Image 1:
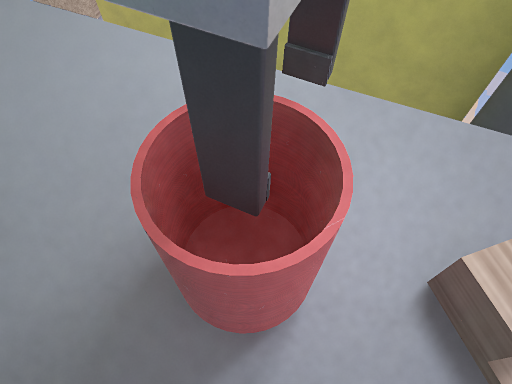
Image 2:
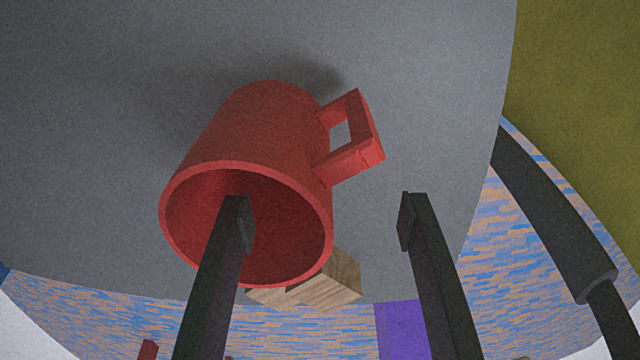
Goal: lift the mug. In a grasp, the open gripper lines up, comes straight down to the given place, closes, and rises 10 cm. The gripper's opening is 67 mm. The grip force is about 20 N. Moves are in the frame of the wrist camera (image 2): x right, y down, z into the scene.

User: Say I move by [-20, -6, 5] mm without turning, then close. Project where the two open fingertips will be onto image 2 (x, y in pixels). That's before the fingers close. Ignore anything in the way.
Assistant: [216, 197] and [355, 196]

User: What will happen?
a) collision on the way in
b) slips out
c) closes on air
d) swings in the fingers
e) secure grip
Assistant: e

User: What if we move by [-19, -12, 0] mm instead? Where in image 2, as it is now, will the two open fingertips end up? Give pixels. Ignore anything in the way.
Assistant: [214, 184] and [358, 183]
